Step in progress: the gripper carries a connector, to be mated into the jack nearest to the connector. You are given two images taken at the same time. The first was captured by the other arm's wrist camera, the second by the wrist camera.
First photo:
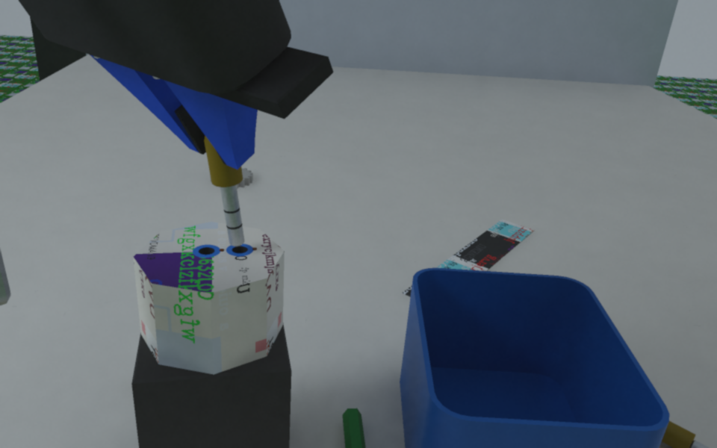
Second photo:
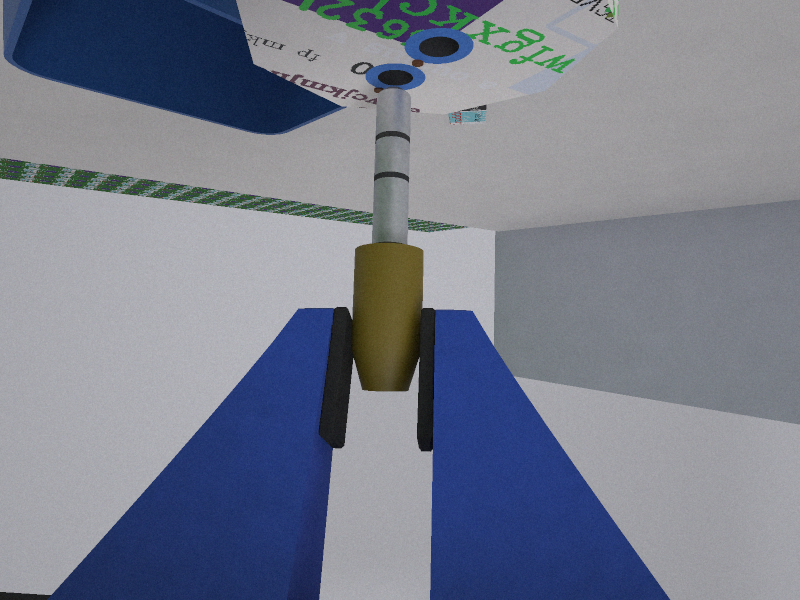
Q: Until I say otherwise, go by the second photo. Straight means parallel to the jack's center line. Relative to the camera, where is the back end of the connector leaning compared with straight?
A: Toward the camera
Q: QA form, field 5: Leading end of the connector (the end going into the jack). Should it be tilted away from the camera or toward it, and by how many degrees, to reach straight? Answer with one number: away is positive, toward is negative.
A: -9°
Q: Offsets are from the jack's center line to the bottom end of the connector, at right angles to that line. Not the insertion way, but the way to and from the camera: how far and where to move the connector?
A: 1.3 mm farther from the camera
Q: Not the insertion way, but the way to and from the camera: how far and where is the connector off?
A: 1.3 mm too close to the camera
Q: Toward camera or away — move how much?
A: 1.3 mm away from the camera.
